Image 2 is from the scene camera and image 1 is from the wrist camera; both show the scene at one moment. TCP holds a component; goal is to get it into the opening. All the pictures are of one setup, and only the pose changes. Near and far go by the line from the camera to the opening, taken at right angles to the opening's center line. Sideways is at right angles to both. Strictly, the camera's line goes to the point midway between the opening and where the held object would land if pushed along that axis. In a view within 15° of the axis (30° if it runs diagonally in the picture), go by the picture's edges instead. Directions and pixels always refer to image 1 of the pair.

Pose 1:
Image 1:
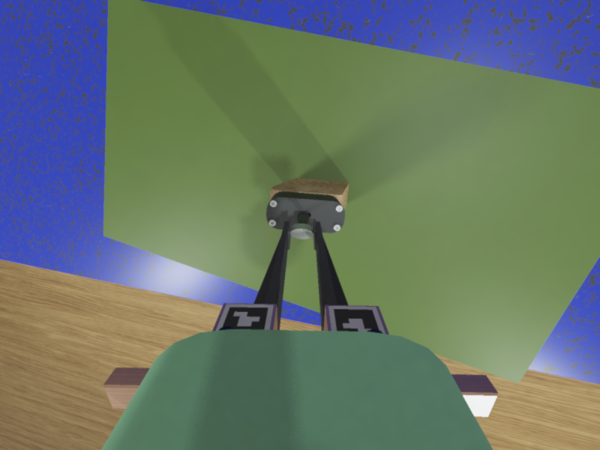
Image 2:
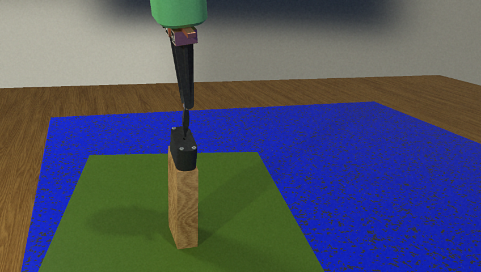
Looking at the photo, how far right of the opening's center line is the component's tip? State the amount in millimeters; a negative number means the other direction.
-3.8
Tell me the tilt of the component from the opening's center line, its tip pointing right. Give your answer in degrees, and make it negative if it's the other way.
1
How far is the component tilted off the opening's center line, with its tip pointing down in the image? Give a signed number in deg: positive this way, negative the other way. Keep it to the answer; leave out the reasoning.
0
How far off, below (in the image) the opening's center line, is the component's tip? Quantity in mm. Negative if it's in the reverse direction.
-1.7

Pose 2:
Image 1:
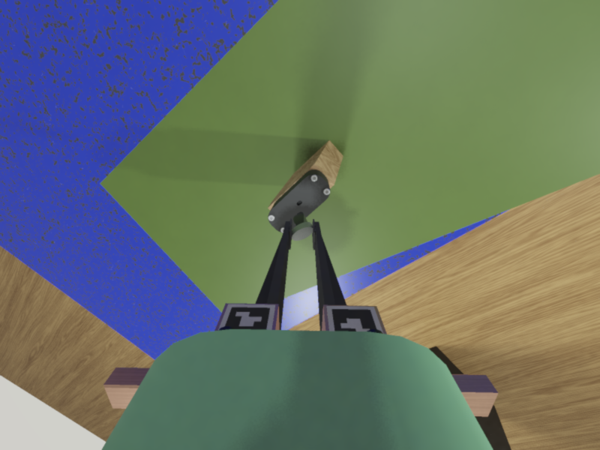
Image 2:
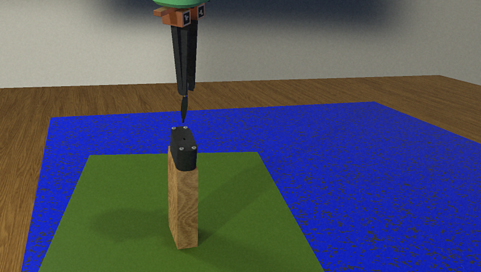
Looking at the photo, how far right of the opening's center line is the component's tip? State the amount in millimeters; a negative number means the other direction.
2.4
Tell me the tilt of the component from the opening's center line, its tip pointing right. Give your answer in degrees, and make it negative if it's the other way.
-4
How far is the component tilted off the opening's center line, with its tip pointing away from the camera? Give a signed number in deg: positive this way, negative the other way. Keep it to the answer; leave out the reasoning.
5
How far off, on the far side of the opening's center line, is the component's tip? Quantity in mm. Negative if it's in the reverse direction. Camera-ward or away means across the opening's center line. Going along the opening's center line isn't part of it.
1.8

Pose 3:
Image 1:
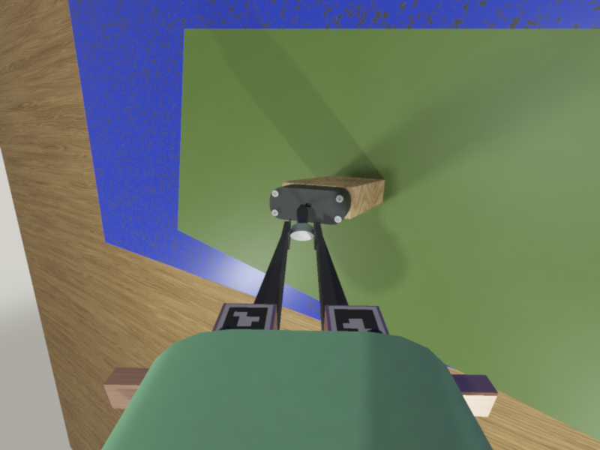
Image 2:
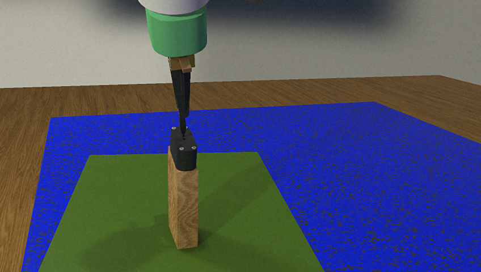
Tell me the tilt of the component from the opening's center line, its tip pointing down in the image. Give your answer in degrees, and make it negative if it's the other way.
-17
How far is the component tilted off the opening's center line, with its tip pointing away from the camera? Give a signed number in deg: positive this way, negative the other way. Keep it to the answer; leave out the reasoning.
9
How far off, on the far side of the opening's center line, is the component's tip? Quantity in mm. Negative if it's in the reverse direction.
3.8

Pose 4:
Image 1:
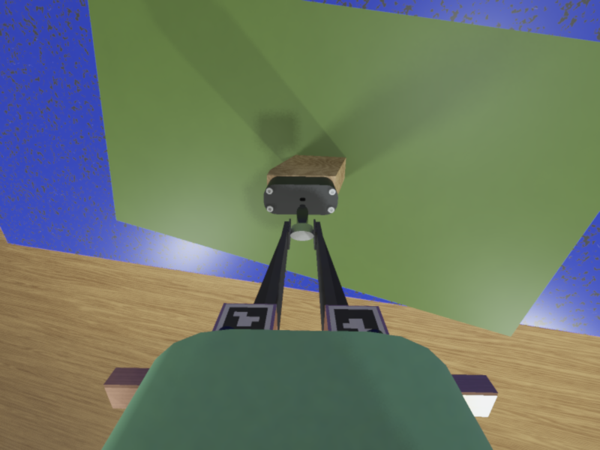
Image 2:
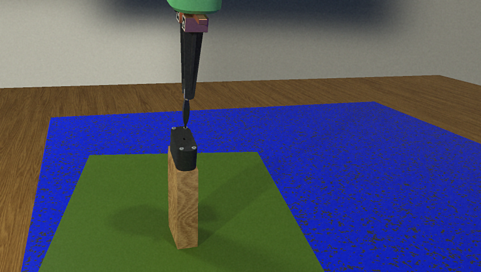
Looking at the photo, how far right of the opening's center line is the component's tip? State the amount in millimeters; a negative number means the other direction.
0.0
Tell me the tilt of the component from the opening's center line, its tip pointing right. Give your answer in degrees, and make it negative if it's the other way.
0
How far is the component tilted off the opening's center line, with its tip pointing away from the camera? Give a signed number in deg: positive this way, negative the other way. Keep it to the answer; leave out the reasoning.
0
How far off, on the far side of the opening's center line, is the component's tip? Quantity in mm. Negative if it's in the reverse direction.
0.0

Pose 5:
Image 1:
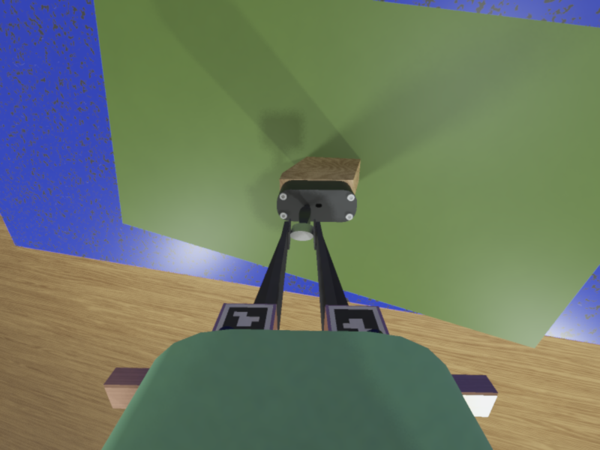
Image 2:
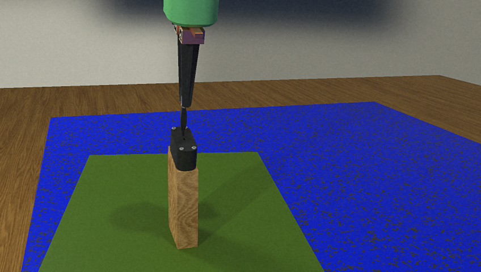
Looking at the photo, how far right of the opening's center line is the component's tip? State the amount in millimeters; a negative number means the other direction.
-9.5
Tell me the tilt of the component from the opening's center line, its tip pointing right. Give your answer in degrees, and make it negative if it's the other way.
3
